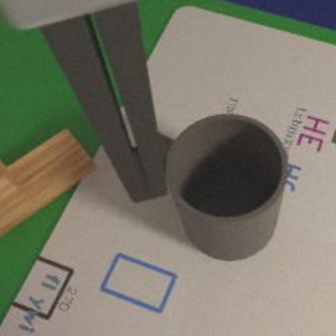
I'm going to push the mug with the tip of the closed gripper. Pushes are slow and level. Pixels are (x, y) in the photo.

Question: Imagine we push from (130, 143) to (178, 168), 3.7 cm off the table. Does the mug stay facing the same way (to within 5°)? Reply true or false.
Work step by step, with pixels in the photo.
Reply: In the photo, it goes mostly right.
The center of mass is at (221, 193).
The push's line passes through the center of mass.
Pushing right, through the center of mass, slides it with almost no turn.
Answer: true
